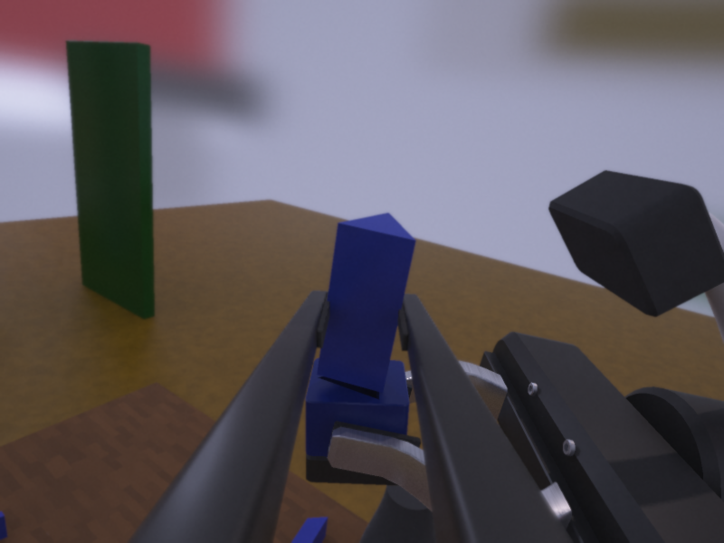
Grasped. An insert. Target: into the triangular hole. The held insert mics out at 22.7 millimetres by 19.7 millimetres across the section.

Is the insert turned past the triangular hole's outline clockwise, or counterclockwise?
counterclockwise
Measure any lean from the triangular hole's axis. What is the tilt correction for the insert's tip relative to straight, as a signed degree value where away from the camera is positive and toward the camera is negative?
-8°
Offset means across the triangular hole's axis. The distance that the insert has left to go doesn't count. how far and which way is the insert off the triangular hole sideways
1 mm left
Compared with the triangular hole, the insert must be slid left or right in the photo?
Right
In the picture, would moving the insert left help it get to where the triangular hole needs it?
No
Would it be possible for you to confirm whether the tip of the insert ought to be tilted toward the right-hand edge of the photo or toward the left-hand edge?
It ought to be tilted toward the right-hand edge.
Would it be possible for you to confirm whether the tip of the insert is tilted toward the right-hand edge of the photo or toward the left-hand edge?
It is tilted toward the left-hand edge.
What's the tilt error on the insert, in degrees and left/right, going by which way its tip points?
7° left
